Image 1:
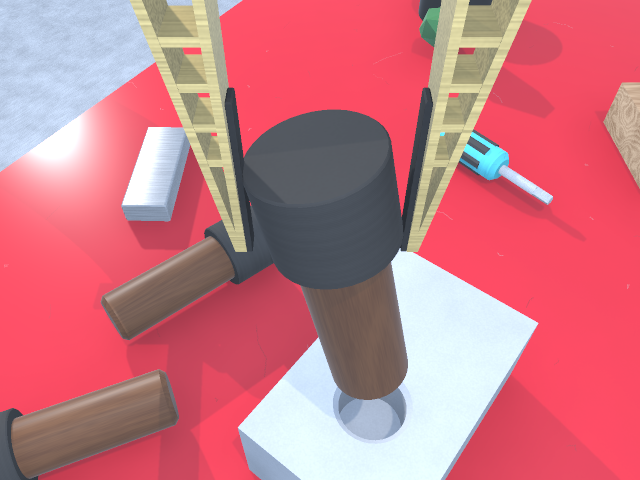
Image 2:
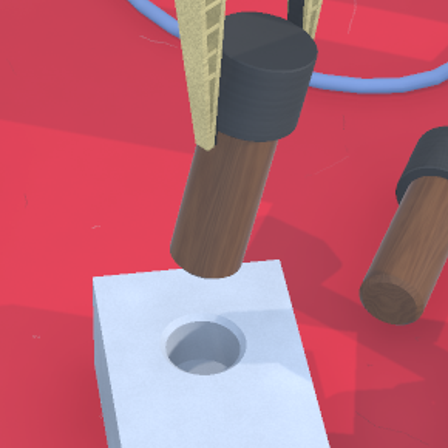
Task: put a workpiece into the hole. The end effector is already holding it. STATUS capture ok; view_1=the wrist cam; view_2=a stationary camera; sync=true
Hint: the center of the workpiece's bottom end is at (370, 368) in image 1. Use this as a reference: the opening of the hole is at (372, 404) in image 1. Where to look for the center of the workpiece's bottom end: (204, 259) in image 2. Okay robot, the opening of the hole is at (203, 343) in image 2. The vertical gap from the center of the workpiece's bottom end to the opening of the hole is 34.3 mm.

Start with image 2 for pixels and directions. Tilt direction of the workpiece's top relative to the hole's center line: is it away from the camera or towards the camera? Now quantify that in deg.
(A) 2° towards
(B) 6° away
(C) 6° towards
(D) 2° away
B
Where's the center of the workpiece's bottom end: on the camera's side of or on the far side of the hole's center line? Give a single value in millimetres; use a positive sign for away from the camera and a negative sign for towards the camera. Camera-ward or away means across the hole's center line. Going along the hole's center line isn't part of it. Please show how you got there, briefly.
Image 2: tip at (204, 259), hole at (203, 343)
Image 1: tip at (370, 368), hole at (372, 404)
Let g be the gap along the axis, d the offset away from image 2's camera, and s the offset to the right in image 2
s ≈ -0.3 mm
In image 2 it looks 27.3 mm out along the axis: 0.69 g + 0.72 d = 27.3
In image 1 it looks 10.5 mm out along the axis: 0.42 g - 0.74 d + 0.54 s = 10.5
Solving: g = 34.3 mm, d = 5.1 mm
Final answer: 5.1
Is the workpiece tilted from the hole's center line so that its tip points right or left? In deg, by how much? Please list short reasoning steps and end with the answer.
Tip at (204, 259)
50 mm back along its center line: (239, 135)
If it were straight, that would be at (208, 141)
The difference has a component of 30.8 px right
At about 3.26 px/mm, that's 30.8 / 3.26 = 9.4 mm
Its top leans asin(9.4 / 50) = 11° that way, so its tip points left
Final answer: 11° left
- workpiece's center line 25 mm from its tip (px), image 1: (357, 321)
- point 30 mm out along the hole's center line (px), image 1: (379, 364)
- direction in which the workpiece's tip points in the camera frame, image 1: [0.20, 0.69, 0.70]
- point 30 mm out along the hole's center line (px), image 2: (204, 279)
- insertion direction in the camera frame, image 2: [0.04, 0.72, 0.70]
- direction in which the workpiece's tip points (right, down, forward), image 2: [-0.15, 0.76, 0.63]
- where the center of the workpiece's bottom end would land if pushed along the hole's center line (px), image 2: (202, 333)
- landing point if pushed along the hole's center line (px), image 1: (363, 413)
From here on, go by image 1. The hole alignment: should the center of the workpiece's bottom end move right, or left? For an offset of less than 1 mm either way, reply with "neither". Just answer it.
right
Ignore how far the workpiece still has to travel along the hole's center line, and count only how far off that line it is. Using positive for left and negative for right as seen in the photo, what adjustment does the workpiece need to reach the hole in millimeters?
-2.7 mm
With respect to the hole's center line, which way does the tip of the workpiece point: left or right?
right
